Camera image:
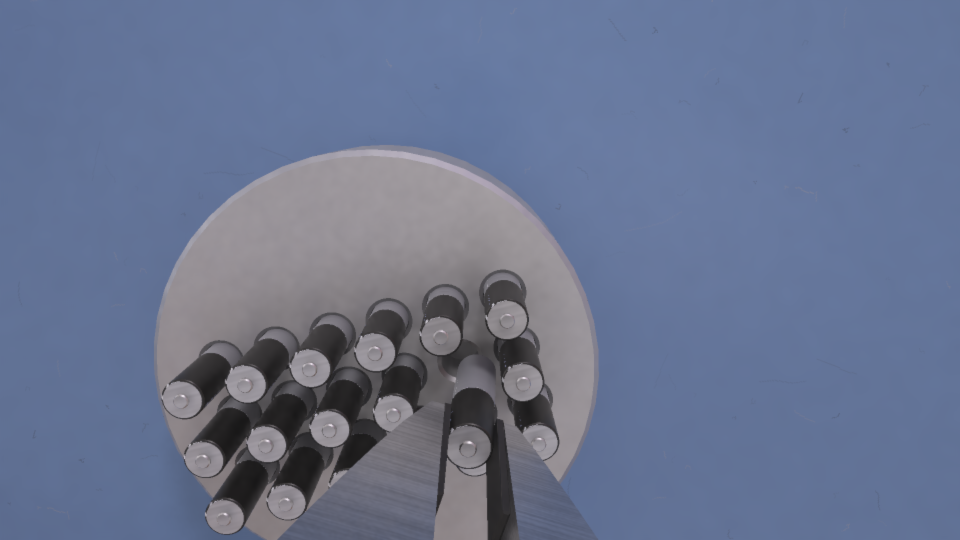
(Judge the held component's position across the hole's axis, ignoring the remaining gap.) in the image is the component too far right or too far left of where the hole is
too far right
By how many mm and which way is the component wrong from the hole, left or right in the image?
4.6 mm right
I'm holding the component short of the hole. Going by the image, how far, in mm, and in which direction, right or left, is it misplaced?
4.6 mm, right
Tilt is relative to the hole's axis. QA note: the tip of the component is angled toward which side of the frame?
Right
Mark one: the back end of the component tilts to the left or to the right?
left
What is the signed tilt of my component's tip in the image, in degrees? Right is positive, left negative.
2°
